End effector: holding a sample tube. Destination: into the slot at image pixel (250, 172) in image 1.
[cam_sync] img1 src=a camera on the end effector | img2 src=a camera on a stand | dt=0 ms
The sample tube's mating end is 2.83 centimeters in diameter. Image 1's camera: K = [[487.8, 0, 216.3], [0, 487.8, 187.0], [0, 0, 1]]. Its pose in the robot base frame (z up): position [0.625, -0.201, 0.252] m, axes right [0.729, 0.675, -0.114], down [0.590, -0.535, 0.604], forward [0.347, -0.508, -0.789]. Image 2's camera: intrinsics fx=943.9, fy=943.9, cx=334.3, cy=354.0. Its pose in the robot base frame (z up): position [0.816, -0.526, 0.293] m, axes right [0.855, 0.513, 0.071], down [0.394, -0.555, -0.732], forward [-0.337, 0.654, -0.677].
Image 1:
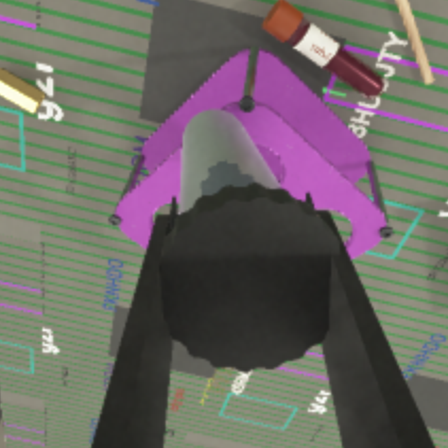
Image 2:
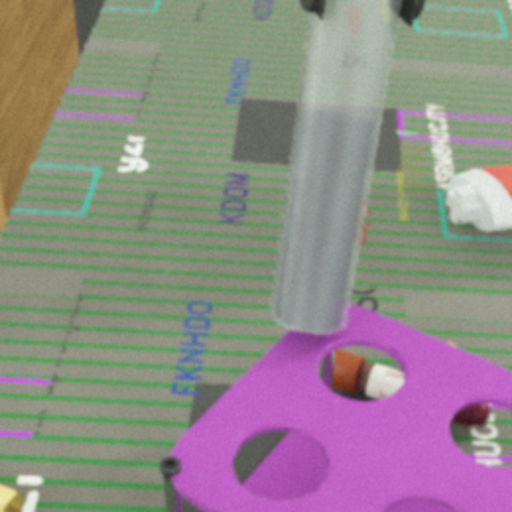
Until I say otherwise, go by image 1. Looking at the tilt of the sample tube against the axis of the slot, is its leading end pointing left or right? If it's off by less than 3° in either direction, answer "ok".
left

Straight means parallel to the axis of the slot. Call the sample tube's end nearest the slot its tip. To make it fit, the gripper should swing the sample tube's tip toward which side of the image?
Right

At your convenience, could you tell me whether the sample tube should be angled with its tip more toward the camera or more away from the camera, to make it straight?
Toward

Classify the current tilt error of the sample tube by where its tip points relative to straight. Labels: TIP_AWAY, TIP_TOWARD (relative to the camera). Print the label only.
TIP_AWAY

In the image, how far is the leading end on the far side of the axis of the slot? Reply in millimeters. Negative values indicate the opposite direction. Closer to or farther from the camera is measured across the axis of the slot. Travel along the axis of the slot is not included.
-18.2

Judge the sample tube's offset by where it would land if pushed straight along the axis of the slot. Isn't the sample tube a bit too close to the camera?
Yes

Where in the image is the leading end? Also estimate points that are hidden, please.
(214, 140)

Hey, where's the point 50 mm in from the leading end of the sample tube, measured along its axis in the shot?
(222, 170)

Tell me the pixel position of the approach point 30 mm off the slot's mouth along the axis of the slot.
(245, 213)

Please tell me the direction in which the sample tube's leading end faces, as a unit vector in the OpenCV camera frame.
[-0.06, -0.29, 0.95]

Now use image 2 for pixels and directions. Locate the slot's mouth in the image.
(361, 367)

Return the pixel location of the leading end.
(307, 322)

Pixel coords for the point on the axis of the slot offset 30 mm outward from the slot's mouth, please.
(369, 302)

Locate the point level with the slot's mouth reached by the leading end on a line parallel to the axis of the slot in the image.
(306, 334)

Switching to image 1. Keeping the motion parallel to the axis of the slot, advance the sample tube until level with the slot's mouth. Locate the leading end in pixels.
(216, 134)

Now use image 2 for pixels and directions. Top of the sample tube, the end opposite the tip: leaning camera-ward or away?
Away

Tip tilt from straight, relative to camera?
22° toward the camera.
